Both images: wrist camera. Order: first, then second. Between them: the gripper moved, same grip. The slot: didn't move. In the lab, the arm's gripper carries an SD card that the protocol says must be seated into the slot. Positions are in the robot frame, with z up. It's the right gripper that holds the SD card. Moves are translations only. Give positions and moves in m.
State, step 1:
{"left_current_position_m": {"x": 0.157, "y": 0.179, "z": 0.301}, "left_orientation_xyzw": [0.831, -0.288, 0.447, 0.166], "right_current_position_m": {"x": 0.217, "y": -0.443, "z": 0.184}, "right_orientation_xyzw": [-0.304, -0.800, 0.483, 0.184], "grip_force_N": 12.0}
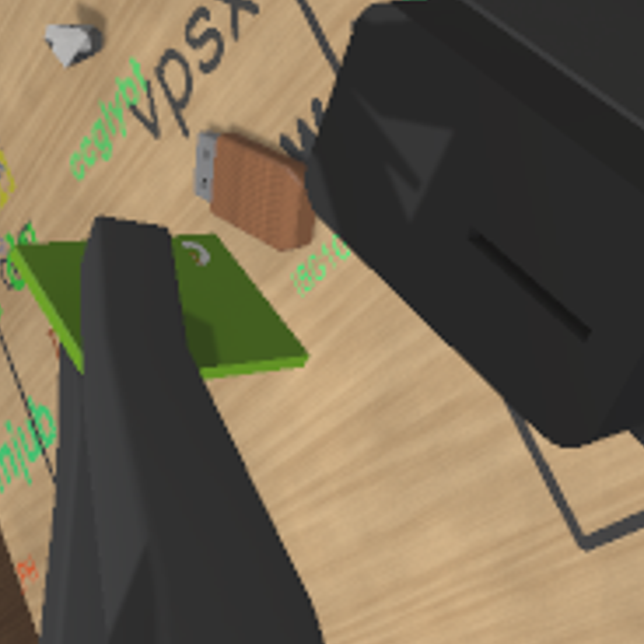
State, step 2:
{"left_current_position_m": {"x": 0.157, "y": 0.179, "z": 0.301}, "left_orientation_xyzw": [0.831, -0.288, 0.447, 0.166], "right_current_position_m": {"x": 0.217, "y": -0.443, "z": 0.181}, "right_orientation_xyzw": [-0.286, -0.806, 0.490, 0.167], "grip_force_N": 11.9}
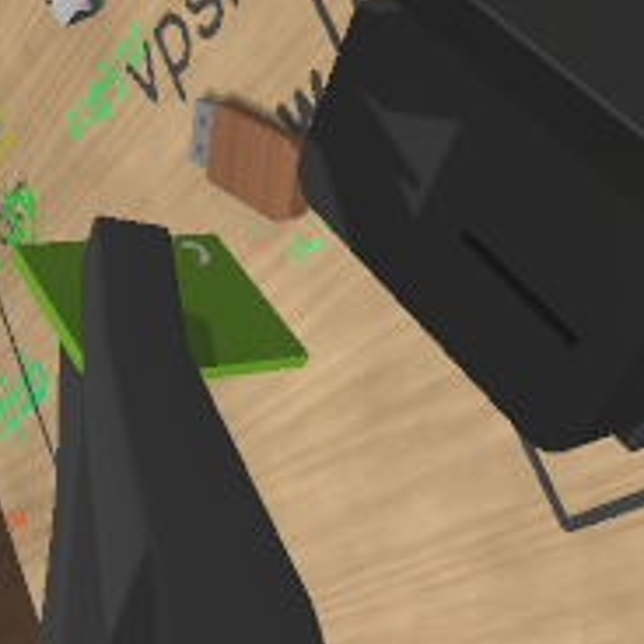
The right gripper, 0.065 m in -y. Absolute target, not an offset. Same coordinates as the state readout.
{"x": 0.217, "y": -0.508, "z": 0.181}
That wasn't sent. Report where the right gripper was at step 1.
{"x": 0.217, "y": -0.443, "z": 0.184}
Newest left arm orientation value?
[0.831, -0.288, 0.447, 0.166]
